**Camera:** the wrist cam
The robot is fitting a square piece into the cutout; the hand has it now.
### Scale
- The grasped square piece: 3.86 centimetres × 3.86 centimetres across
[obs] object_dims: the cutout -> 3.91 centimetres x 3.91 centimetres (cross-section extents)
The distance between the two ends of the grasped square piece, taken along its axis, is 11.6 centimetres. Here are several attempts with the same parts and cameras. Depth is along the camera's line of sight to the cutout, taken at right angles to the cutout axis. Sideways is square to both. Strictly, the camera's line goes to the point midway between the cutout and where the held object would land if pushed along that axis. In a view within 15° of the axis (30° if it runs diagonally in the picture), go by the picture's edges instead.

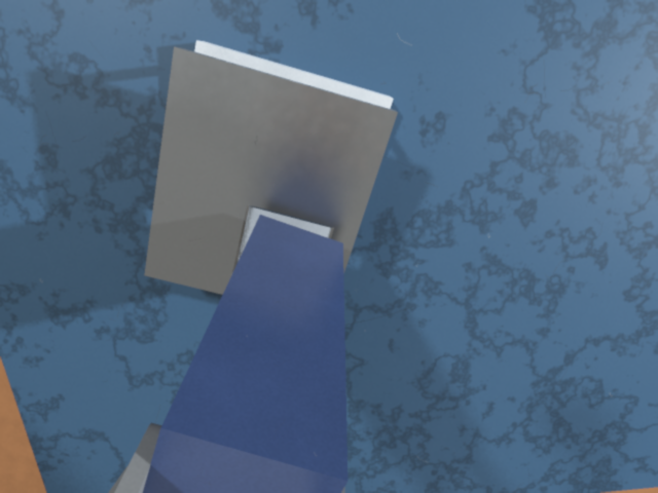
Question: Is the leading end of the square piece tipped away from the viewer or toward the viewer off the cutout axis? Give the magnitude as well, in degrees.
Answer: Toward, 1°

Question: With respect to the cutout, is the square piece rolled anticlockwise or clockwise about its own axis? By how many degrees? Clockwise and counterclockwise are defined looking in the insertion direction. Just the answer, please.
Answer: Clockwise, 5°

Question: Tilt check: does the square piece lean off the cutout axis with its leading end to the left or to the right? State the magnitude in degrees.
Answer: Right, 1°

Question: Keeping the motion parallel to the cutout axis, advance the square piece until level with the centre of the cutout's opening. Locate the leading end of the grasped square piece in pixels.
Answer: (290, 256)

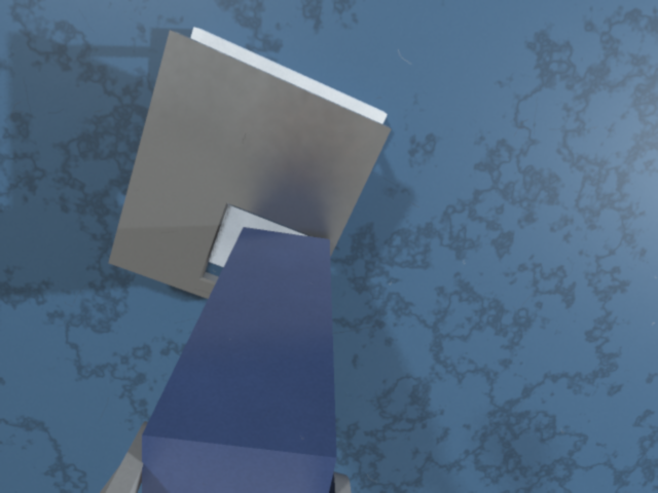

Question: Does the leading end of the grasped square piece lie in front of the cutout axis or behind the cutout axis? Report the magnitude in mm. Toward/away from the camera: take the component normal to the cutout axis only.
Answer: Behind, 1.5 mm

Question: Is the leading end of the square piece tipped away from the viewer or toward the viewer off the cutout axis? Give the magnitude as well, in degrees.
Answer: 0°

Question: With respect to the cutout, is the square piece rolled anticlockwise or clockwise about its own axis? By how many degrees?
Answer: Anticlockwise, 14°

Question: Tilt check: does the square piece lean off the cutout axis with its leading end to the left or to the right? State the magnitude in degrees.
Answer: 0°

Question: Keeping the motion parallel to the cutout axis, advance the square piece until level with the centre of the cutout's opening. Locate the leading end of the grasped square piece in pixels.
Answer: (282, 268)

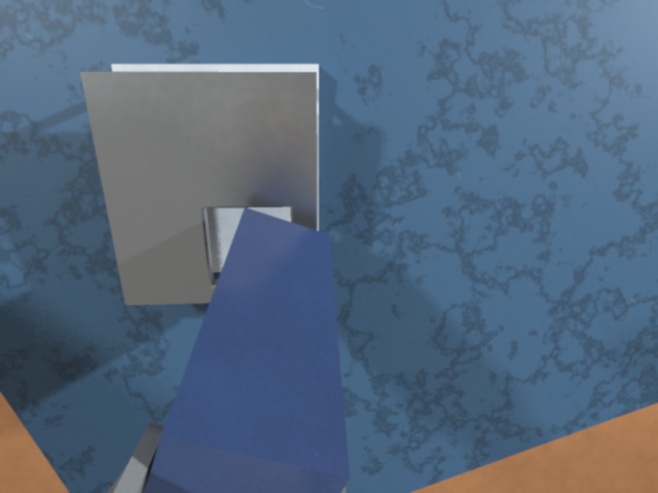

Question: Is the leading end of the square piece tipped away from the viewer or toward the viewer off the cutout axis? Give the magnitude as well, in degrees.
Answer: Toward, 4°

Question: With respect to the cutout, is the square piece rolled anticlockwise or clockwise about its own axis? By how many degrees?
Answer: Clockwise, 20°

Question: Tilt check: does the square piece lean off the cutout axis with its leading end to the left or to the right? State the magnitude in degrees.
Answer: Right, 1°

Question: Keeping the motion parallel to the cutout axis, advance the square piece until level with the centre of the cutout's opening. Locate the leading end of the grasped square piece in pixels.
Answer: (275, 250)

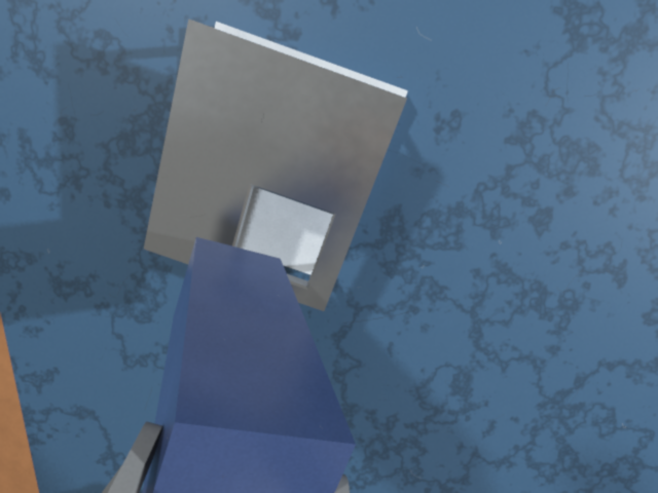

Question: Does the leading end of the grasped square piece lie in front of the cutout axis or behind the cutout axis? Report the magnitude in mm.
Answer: Behind, 27.9 mm

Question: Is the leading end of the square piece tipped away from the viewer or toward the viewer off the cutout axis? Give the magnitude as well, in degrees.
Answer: Away, 12°

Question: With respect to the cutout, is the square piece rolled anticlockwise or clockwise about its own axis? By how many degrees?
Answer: Clockwise, 1°

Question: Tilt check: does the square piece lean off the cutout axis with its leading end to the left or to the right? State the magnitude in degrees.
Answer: Left, 15°

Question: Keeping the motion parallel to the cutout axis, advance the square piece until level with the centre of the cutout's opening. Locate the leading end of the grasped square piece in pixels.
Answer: (236, 273)

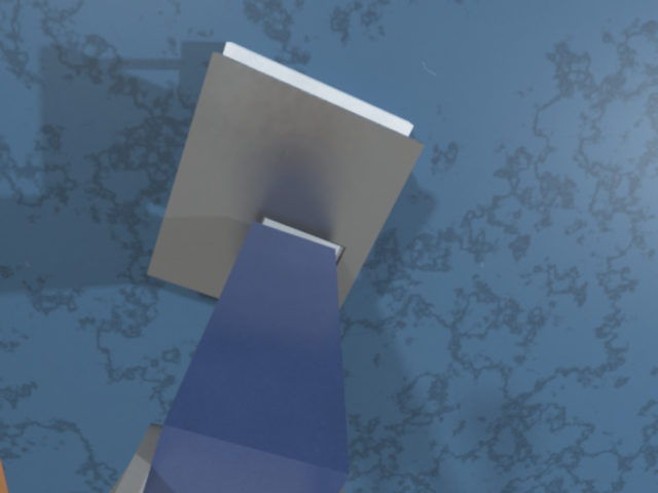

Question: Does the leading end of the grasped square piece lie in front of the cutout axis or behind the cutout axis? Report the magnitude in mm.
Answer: In front, 2.0 mm

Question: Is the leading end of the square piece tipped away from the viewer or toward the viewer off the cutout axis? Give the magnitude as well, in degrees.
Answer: Away, 2°

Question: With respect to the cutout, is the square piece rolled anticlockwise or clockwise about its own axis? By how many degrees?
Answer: Anticlockwise, 3°

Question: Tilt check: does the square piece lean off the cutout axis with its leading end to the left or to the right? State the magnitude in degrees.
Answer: Right, 2°

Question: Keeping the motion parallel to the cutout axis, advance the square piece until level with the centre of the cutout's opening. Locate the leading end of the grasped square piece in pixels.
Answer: (282, 263)

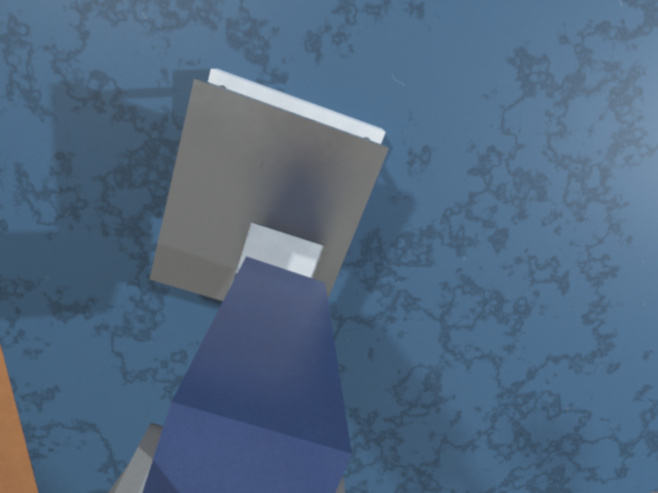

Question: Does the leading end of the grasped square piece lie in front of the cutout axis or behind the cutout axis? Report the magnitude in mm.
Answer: Behind, 6.2 mm

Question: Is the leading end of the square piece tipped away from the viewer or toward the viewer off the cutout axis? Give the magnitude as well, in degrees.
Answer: Away, 10°

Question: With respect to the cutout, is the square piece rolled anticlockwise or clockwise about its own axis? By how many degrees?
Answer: Clockwise, 1°

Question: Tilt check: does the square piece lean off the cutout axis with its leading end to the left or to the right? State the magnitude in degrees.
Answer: 0°

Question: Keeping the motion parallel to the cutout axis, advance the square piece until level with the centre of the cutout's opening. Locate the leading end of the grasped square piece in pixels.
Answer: (278, 278)

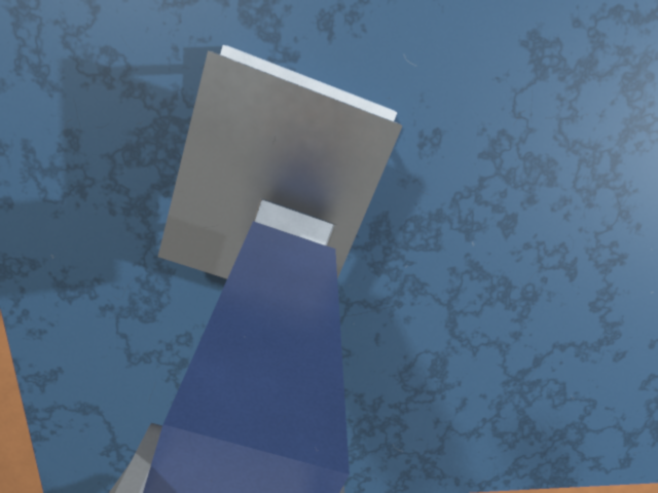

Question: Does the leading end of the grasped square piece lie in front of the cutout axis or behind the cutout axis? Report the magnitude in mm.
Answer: 0.0 mm

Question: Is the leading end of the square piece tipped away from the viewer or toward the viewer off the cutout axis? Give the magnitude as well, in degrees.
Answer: 0°

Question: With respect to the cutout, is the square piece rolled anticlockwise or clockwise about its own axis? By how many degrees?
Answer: 0°

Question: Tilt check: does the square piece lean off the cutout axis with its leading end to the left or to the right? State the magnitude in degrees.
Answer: 0°

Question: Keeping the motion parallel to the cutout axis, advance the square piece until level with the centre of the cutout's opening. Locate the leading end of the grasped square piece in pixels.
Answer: (286, 246)

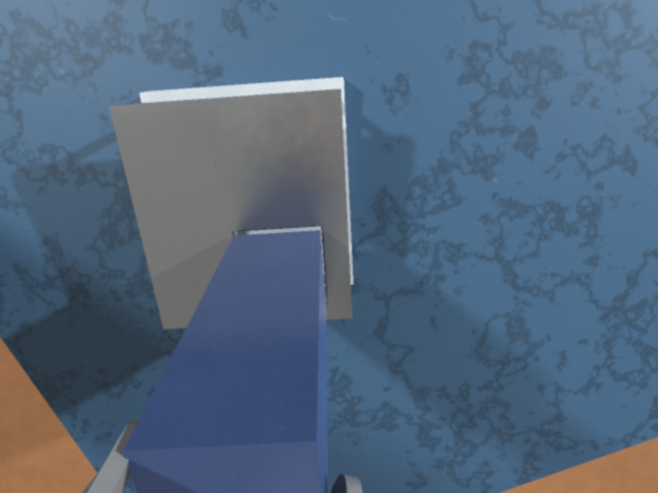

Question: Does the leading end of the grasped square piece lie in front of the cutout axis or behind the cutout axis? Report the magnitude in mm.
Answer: 0.0 mm

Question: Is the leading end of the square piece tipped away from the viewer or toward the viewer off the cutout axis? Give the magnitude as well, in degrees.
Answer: 0°

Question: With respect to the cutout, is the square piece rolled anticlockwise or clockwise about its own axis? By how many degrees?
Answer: 0°

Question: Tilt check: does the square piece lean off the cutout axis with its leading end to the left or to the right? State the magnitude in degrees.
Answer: 0°

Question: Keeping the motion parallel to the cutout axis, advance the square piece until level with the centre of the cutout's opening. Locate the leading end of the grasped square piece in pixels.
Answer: (281, 269)
